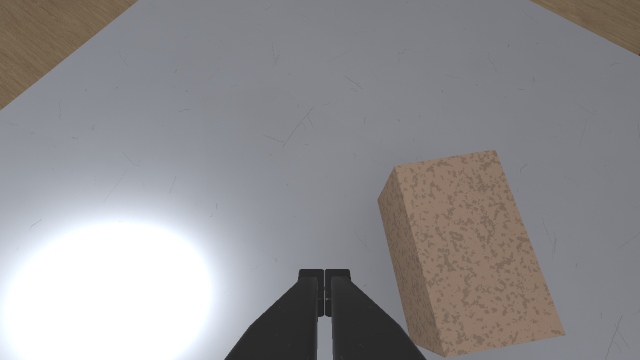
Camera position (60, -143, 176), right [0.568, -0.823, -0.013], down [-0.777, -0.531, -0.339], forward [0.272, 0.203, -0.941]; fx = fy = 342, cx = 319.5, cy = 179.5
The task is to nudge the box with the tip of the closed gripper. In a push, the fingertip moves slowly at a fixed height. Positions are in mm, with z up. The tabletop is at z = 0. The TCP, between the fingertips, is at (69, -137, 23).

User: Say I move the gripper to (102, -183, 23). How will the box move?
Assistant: It slides, and turns counterclockwise by about 40° (seen from above).

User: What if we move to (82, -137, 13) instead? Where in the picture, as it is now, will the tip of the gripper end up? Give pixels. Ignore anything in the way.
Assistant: (339, 255)

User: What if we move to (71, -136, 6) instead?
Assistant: (324, 275)

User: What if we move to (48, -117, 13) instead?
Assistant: (262, 292)

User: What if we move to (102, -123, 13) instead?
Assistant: (339, 203)

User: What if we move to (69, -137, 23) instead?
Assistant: (324, 276)
